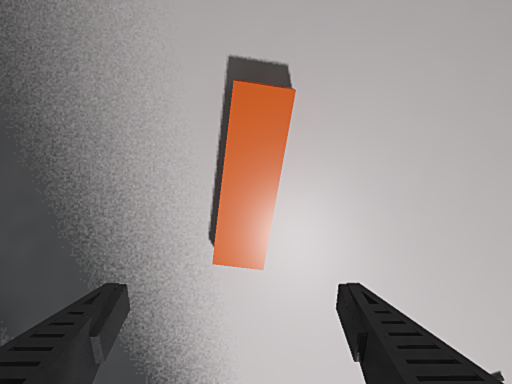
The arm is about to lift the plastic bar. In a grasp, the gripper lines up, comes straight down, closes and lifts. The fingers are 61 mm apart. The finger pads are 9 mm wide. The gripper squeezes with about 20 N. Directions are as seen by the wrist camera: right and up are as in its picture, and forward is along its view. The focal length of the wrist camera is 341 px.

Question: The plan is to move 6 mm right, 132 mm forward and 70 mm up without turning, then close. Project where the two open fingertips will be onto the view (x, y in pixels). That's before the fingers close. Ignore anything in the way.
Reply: (209, 134) and (299, 134)

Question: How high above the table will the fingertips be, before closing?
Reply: 17 mm

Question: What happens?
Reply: It's held firmly, and lifts cleanly.
